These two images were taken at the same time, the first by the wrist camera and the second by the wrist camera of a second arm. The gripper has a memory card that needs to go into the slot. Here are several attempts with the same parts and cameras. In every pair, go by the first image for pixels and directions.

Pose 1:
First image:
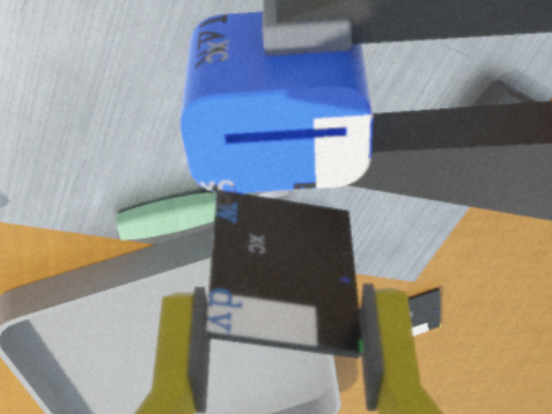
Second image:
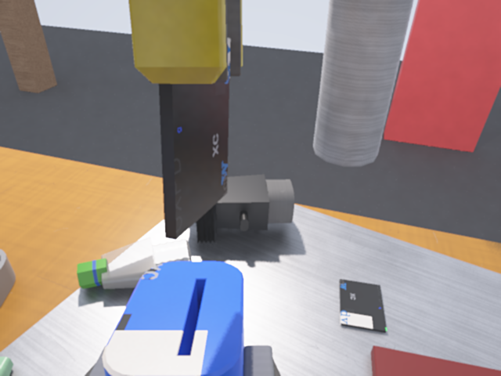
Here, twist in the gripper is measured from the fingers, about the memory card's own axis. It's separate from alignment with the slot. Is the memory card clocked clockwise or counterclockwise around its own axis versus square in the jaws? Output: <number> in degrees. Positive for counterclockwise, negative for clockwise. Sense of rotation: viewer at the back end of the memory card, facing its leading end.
-14

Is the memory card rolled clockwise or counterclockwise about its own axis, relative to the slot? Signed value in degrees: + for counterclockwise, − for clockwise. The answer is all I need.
-16

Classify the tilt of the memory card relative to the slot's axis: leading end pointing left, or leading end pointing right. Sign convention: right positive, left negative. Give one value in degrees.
0

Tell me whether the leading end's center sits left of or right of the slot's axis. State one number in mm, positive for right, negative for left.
-0.8
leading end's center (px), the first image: (282, 203)
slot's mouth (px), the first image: (285, 135)

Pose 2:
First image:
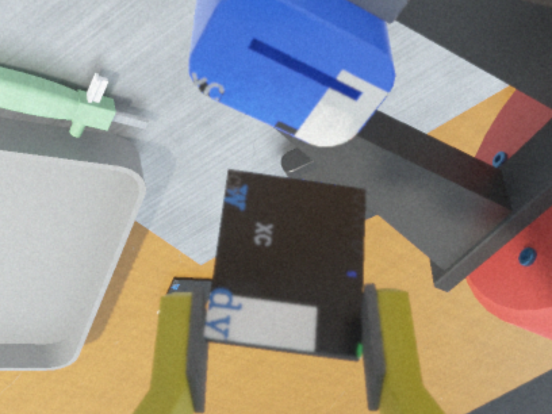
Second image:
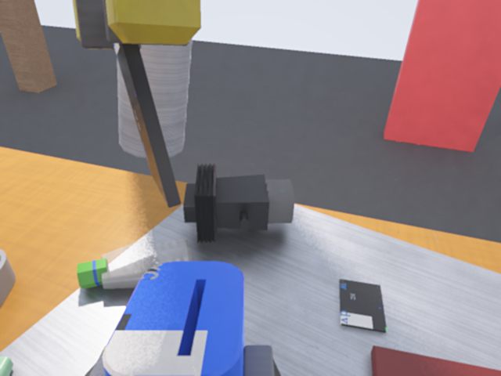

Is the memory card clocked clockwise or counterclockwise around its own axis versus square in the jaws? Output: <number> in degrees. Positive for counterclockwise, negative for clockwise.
-9

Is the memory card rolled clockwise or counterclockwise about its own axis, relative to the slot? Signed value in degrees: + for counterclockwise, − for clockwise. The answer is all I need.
21

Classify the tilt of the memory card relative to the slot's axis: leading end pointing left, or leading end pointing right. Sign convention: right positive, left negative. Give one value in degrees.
5

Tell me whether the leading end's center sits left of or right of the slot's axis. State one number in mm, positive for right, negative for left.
-2.6
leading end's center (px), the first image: (296, 181)
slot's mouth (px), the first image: (306, 71)

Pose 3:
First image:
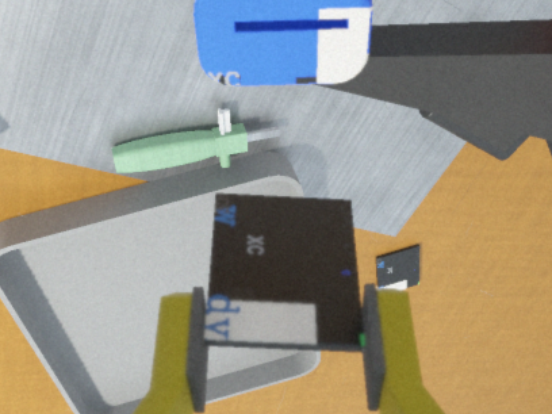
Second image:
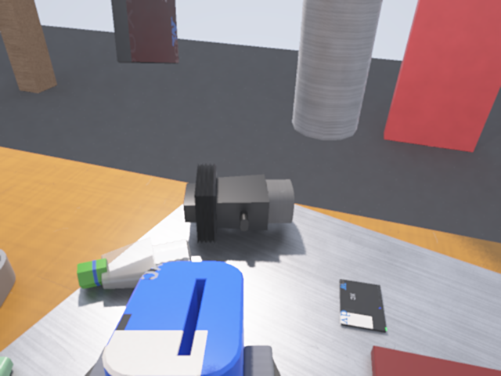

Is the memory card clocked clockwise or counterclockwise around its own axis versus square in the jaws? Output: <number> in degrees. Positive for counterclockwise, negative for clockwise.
-5

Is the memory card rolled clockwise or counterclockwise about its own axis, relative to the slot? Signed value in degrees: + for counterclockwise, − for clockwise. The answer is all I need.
-5

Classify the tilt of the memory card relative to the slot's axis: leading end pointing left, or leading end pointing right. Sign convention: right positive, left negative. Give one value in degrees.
0

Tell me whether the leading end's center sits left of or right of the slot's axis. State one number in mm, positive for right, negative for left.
-2.5
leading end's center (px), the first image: (283, 199)
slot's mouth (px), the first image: (291, 25)

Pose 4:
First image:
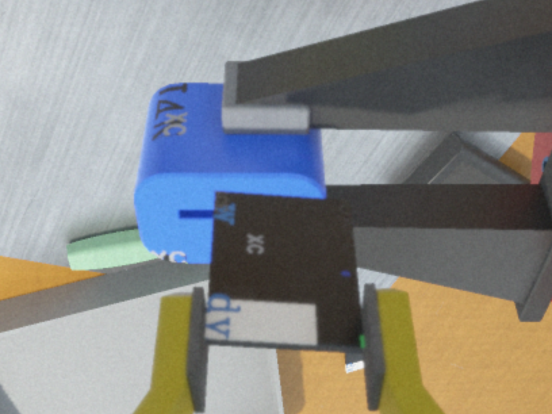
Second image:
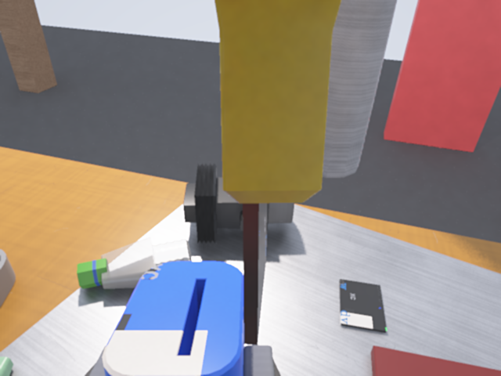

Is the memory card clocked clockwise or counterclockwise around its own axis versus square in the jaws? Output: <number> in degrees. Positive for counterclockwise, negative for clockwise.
-7

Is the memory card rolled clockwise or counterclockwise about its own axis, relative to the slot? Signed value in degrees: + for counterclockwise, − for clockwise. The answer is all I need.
-5

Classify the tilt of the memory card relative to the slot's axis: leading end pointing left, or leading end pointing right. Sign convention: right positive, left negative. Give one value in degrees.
0

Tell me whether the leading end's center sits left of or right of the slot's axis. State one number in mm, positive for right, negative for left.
8.0
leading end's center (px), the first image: (282, 198)
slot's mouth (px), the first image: (239, 214)

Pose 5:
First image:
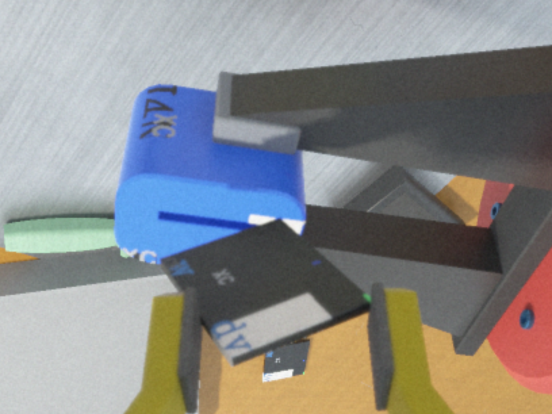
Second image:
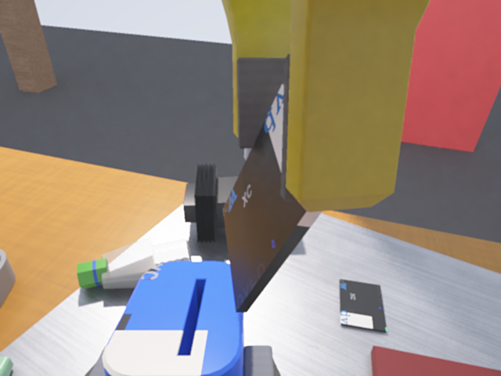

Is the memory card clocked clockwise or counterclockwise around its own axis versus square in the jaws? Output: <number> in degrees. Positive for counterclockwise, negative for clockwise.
5

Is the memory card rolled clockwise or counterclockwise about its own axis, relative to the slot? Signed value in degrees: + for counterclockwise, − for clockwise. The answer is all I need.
13

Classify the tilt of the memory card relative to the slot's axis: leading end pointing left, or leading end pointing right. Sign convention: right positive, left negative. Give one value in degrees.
-24

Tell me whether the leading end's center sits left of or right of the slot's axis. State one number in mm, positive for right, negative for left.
0.7
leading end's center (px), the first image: (221, 241)
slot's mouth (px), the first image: (218, 223)

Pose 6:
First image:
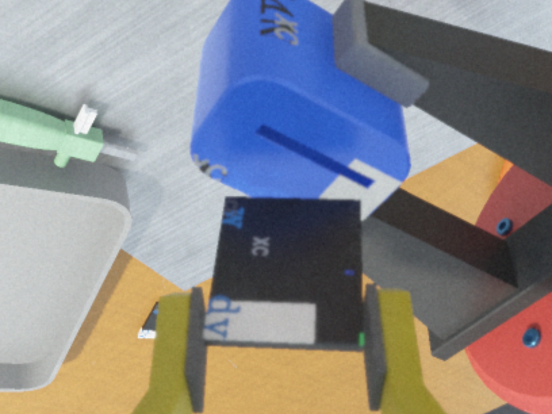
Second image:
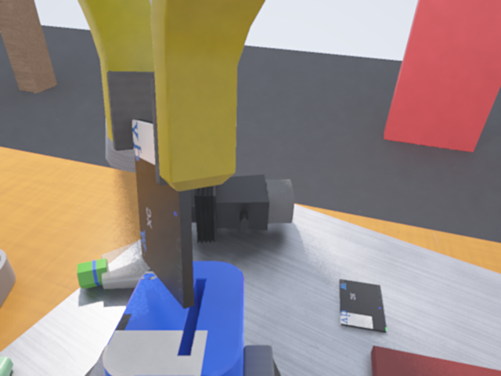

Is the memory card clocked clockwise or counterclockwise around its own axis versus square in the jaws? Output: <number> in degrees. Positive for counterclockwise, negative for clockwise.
0

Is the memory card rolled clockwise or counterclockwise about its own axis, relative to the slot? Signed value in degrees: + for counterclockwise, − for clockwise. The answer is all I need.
33

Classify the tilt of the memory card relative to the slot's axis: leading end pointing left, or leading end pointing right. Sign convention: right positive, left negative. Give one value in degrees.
3

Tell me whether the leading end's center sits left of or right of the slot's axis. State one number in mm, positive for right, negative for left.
-4.5
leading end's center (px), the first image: (292, 201)
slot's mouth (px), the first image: (316, 158)
